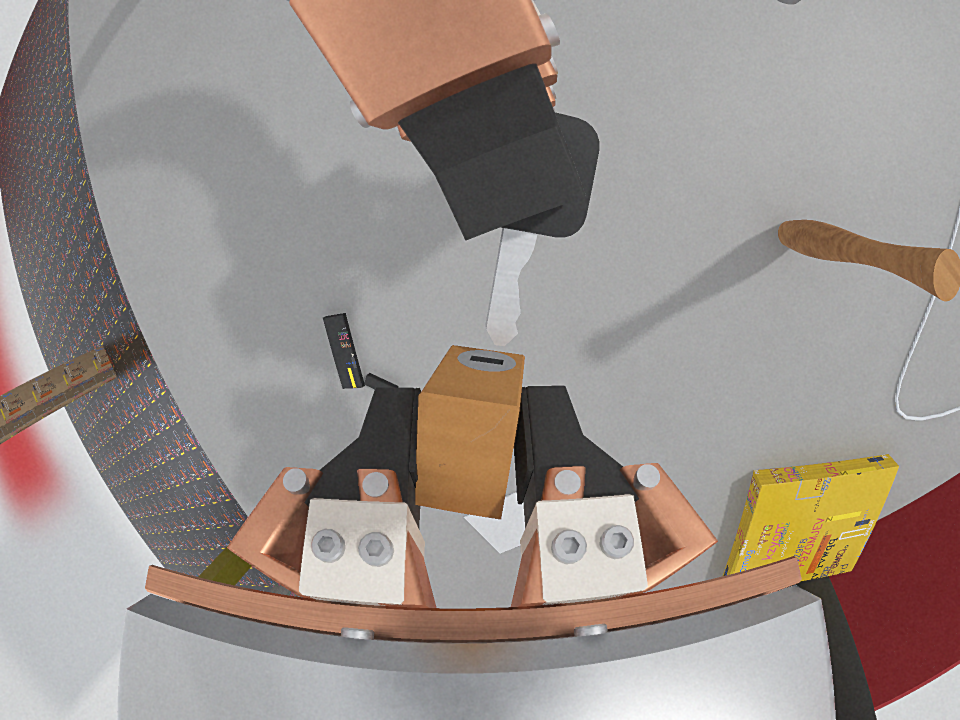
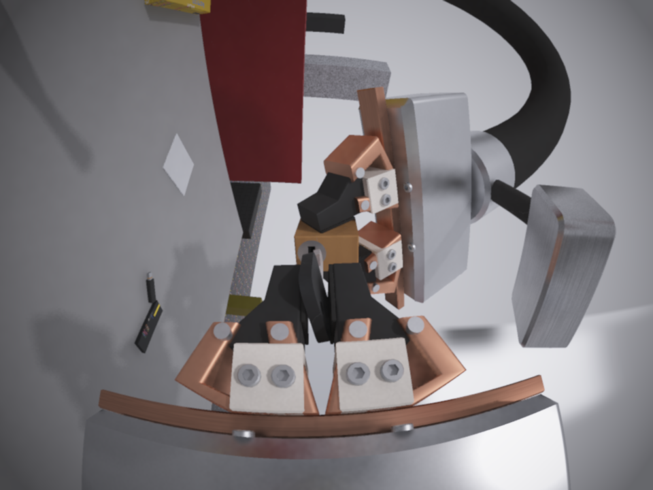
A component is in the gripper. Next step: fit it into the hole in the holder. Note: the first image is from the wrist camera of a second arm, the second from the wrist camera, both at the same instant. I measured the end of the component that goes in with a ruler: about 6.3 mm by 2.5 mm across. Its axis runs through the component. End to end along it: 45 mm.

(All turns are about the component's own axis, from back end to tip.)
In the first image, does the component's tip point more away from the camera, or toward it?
away
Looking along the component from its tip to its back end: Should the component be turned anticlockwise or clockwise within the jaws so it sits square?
anticlockwise
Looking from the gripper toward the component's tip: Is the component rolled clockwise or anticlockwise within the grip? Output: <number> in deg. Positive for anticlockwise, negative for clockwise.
+13
